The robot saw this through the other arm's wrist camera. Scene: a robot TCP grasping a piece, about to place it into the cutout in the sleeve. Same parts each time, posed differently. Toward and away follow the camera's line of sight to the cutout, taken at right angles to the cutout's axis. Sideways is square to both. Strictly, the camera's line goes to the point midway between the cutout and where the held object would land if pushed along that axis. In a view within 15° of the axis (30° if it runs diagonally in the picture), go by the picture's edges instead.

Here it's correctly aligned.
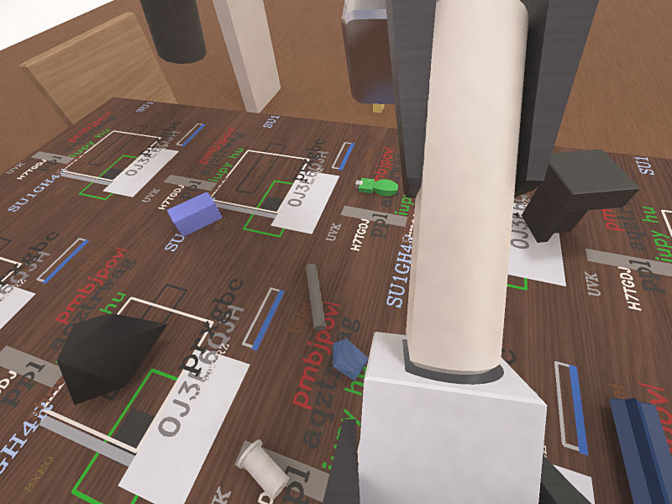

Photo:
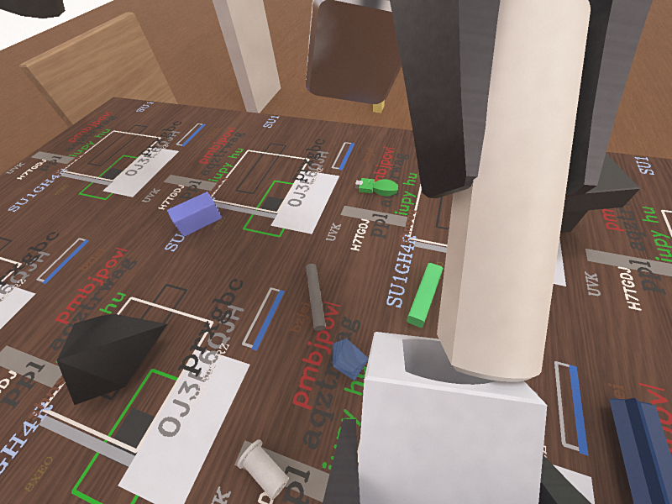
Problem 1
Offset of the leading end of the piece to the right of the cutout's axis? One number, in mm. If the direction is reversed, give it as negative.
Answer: 6
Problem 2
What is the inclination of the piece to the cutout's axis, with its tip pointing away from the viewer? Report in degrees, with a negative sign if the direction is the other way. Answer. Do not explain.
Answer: 0
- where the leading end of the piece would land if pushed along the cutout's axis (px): [474, 361]

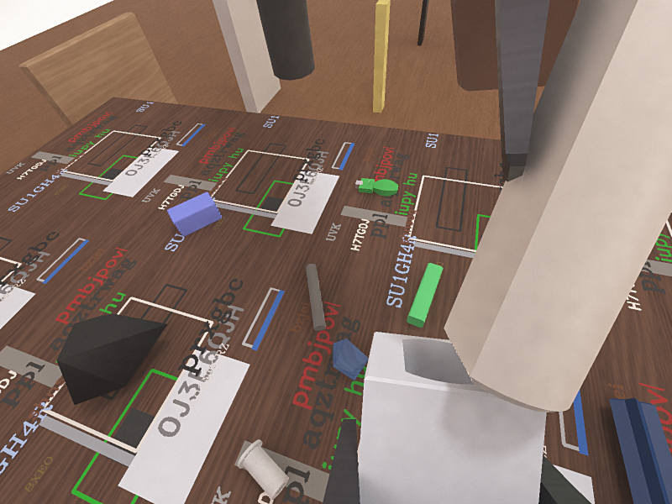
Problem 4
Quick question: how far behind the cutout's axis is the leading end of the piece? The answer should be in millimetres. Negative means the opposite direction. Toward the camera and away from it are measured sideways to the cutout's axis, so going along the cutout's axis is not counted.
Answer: -8
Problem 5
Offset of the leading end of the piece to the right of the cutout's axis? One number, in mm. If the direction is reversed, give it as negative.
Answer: 7
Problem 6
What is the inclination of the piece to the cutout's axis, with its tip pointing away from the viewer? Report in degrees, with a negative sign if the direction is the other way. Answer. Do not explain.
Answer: 1
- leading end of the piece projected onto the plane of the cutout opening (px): [487, 386]

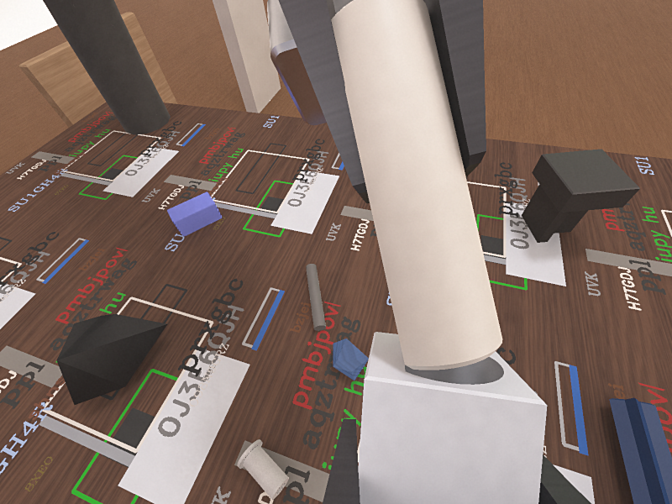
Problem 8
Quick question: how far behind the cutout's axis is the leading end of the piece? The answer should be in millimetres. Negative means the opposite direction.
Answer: -2
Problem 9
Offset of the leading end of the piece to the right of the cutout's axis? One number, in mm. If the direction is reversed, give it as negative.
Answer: 0
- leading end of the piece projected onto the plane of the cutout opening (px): [439, 362]
